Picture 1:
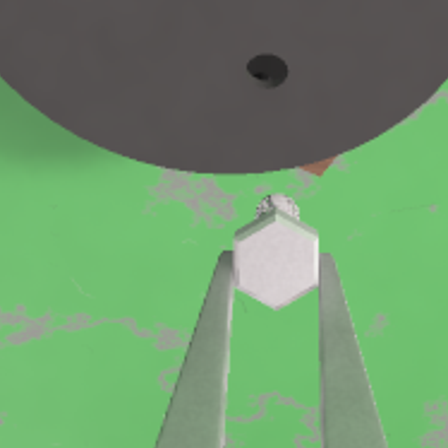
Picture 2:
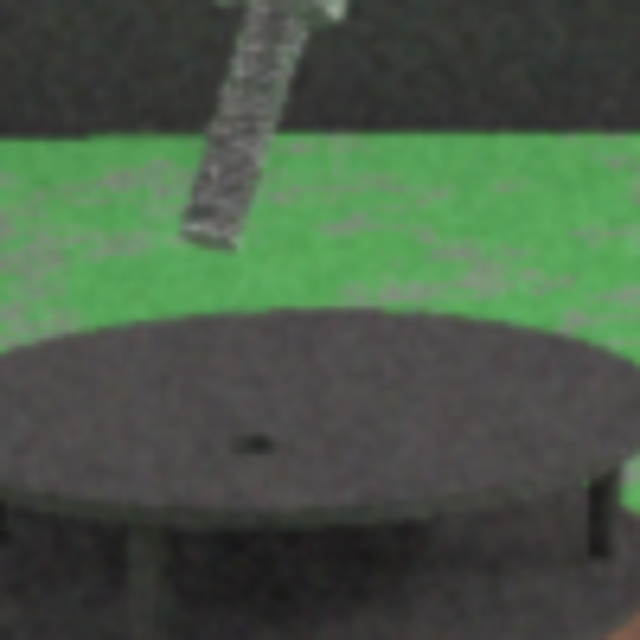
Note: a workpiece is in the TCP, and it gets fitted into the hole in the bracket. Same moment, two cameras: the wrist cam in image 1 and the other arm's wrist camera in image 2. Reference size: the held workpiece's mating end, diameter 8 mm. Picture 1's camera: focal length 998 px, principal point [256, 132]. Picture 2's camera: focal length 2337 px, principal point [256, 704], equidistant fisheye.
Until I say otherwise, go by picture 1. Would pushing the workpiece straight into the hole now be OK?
Not yet. Tilt the workpiece's tail end 34° away from the camera, pivoting on its tip. Shift the workpiece 3 mm left and 11 mm towards the camera. Then push it straight in.
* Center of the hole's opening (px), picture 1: [266, 71]
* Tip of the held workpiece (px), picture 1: [277, 213]
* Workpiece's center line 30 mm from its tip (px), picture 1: [276, 251]
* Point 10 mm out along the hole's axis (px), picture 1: [265, 102]
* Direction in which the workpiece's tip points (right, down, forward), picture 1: [0.03, -0.11, 0.99]
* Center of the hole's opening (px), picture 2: [247, 444]
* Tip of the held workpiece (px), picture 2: [207, 240]
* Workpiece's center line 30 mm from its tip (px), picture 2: [278, 18]
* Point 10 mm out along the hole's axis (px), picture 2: [244, 368]
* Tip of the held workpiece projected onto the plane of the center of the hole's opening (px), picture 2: [216, 469]
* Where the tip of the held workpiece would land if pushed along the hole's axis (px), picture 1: [279, 114]
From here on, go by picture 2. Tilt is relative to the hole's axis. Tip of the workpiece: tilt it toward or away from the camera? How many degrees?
Away, 29°
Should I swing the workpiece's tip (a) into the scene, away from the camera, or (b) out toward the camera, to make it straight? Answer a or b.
a
